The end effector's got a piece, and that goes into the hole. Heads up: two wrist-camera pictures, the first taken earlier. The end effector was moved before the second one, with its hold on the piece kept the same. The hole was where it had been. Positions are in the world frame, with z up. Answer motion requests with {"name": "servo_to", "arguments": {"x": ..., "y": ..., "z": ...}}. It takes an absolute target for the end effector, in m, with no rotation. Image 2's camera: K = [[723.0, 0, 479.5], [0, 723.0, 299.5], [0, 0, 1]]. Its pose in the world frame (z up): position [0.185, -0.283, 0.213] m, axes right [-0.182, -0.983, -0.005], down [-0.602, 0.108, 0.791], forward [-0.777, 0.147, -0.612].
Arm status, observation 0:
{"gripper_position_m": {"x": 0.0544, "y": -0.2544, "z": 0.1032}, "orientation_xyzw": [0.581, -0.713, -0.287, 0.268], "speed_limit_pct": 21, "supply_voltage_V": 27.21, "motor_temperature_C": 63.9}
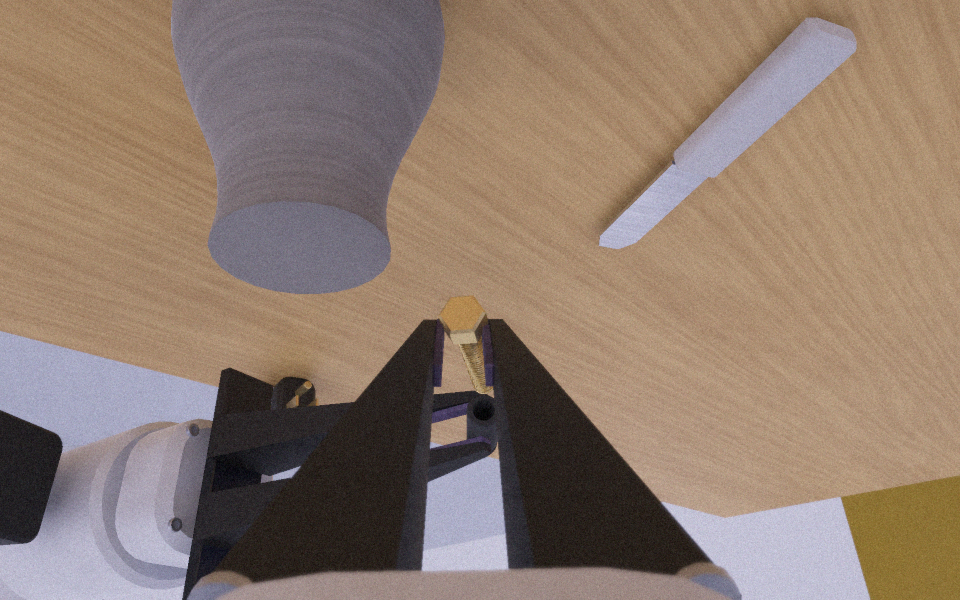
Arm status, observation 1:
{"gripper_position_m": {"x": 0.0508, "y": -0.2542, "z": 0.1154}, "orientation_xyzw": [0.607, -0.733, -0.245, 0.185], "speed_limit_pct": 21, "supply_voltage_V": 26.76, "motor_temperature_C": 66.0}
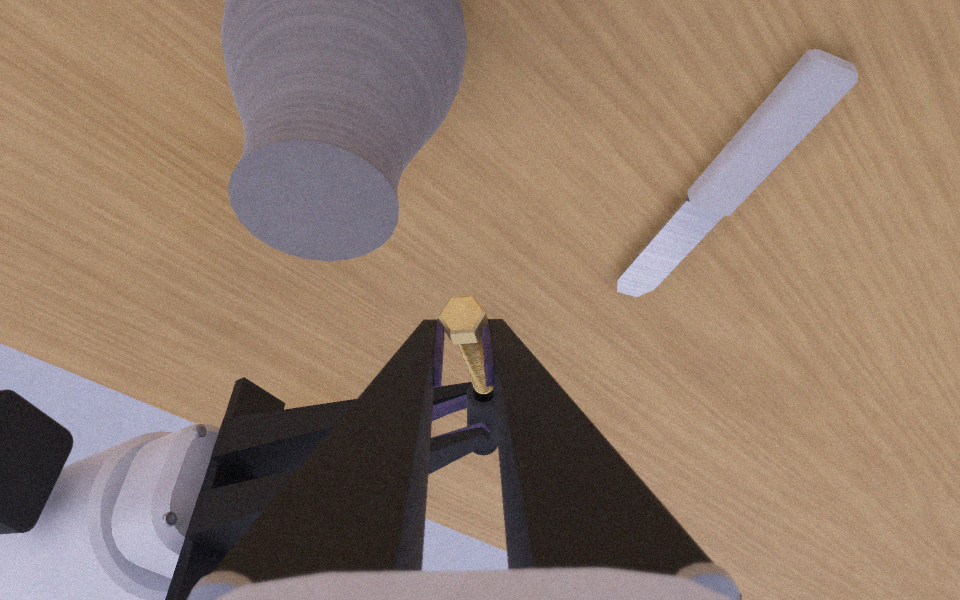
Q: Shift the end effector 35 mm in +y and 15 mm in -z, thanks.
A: {"name": "servo_to", "arguments": {"x": 0.0508, "y": -0.2192, "z": 0.1004}}
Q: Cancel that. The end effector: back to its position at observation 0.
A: {"name": "servo_to", "arguments": {"x": 0.0544, "y": -0.2544, "z": 0.1032}}
